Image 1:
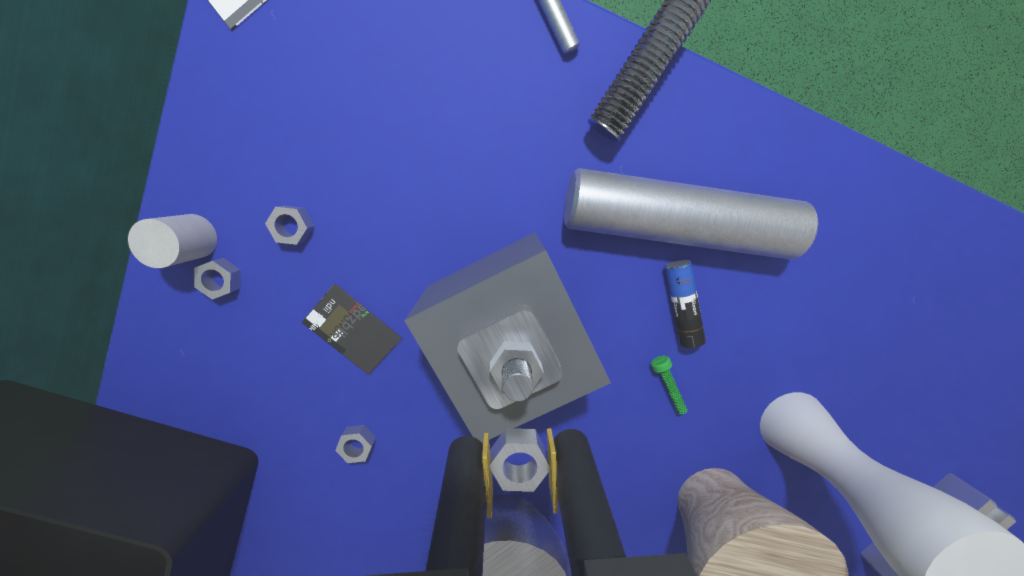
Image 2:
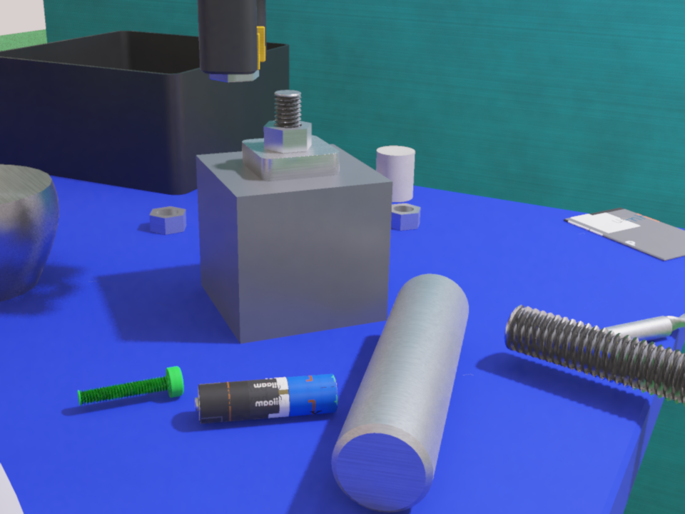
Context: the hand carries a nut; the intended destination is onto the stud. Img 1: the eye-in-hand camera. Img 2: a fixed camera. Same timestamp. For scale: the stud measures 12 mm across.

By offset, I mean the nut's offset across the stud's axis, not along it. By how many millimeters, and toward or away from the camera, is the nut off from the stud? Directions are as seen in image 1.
23 mm away from the camera.
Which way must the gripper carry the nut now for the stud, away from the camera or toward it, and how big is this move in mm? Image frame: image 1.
Toward the camera, 23 mm.
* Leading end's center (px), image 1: (518, 451)
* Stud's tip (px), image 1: (518, 388)
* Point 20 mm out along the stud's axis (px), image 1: (520, 414)
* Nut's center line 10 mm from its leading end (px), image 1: (519, 467)
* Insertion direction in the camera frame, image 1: [-0.02, -0.24, 0.97]
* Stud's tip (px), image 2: (287, 92)
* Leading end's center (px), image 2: (234, 77)
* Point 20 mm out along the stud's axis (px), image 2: (287, 45)
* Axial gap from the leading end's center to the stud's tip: 6 mm
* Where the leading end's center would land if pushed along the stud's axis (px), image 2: (234, 90)
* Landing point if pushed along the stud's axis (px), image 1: (518, 442)
